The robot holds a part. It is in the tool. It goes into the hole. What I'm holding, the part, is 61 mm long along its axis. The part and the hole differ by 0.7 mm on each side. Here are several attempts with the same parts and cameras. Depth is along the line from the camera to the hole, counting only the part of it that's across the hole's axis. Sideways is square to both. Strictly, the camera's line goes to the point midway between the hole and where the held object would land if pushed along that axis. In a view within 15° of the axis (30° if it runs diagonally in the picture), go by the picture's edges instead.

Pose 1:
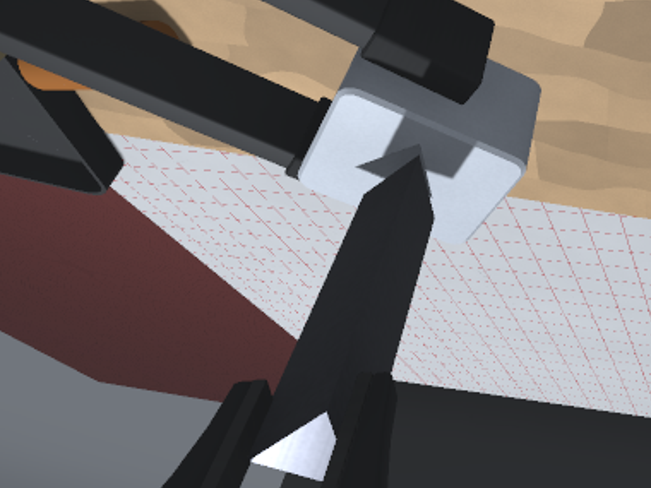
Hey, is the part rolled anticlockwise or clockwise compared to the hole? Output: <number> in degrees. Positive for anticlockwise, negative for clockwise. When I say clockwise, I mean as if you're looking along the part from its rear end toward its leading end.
7.6

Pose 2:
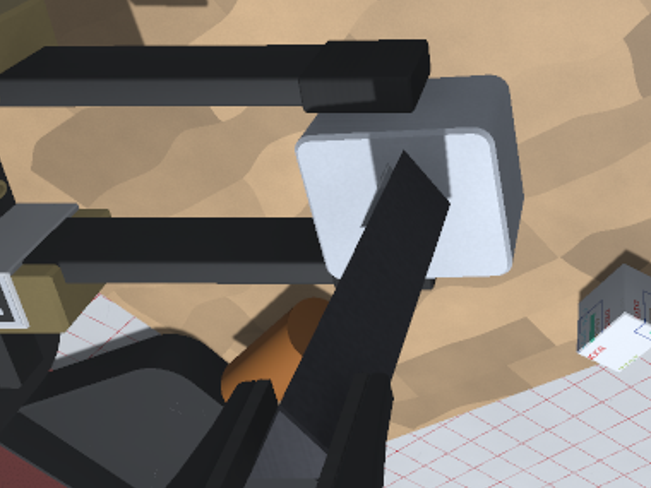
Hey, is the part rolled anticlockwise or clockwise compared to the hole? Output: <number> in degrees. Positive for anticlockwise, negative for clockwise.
-0.6
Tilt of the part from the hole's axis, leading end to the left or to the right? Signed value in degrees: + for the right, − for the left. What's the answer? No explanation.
0.3

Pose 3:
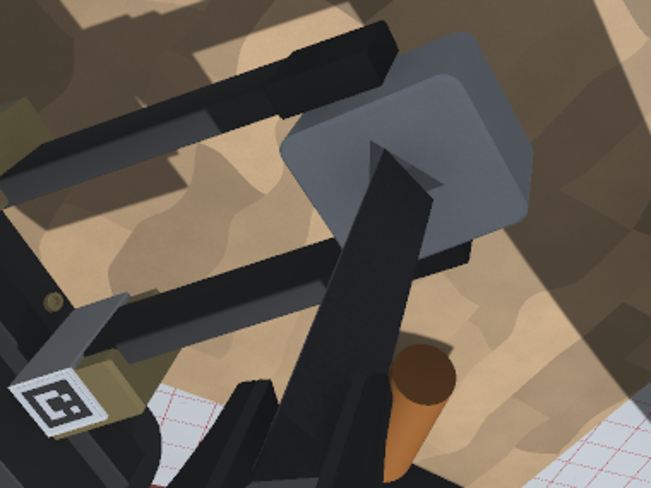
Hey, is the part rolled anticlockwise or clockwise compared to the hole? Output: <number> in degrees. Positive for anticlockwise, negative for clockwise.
-18.8
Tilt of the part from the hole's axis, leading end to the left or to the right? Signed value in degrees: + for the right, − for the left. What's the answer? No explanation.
-1.6

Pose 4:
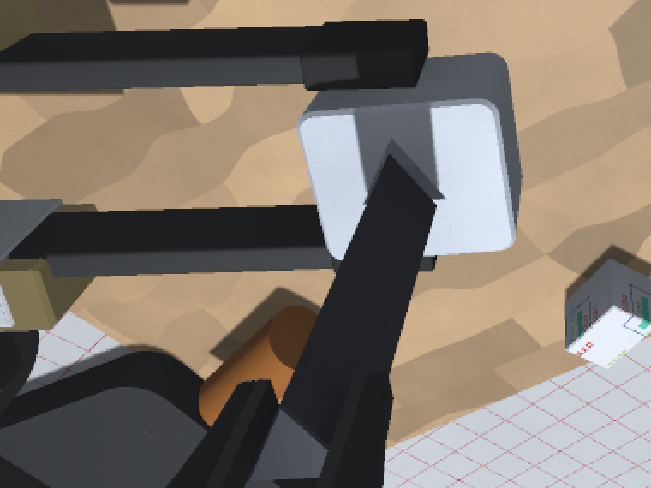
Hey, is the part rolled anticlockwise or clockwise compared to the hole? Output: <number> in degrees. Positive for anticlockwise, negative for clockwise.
0.0
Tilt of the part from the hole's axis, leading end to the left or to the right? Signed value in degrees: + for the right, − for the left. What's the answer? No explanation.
0.0

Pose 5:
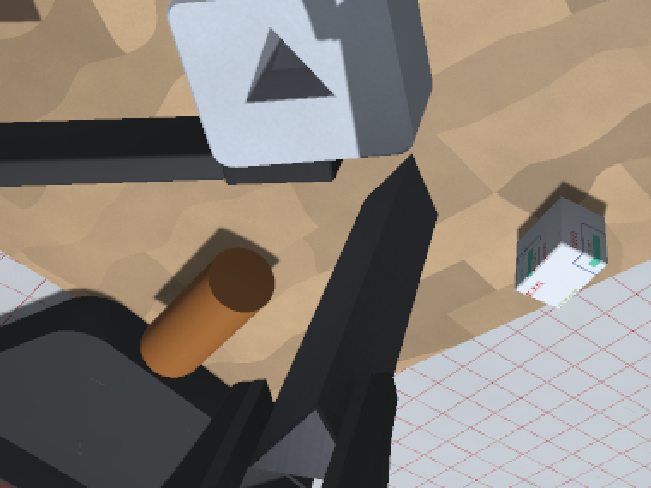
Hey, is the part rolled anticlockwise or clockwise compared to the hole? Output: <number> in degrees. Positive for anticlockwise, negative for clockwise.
-18.9
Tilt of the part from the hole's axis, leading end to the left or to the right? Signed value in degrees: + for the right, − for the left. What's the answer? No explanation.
1.2

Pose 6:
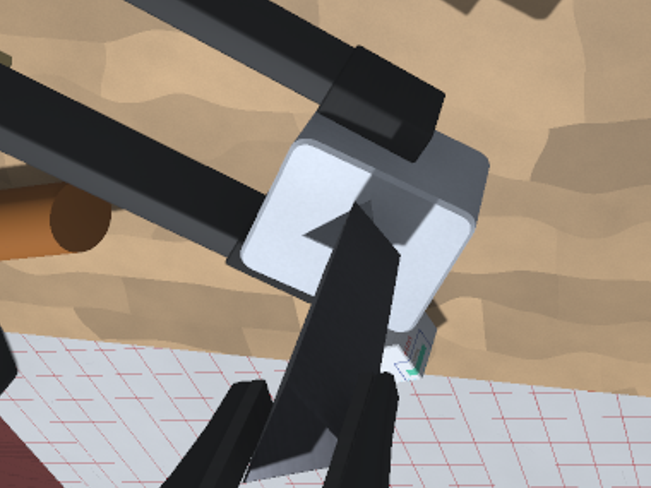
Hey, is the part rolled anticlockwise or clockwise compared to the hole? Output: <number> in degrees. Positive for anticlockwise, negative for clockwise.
33.9
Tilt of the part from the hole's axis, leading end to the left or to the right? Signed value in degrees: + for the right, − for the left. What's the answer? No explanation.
-2.9

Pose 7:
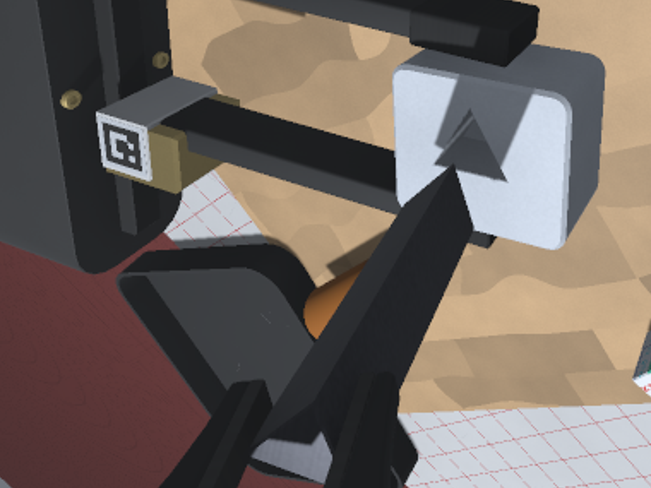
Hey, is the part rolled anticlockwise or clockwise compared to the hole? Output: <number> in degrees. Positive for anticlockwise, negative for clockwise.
-14.0
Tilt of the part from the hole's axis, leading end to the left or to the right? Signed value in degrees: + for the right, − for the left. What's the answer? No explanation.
-8.7

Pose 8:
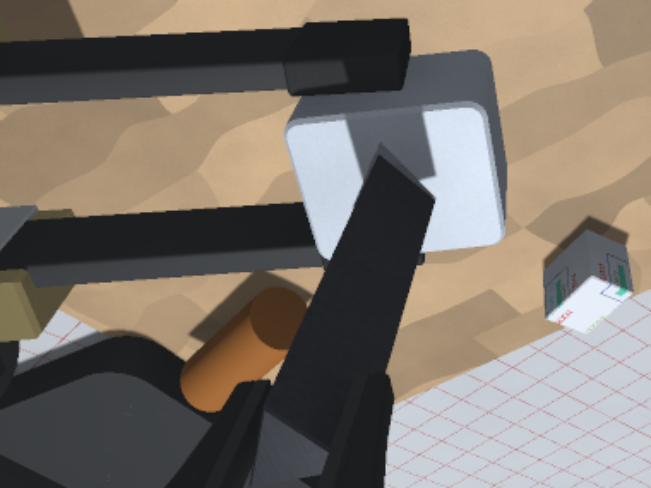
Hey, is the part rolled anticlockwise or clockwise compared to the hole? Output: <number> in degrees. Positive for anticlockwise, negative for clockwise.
9.0
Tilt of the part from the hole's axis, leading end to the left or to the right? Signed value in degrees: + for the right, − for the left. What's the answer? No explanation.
4.3
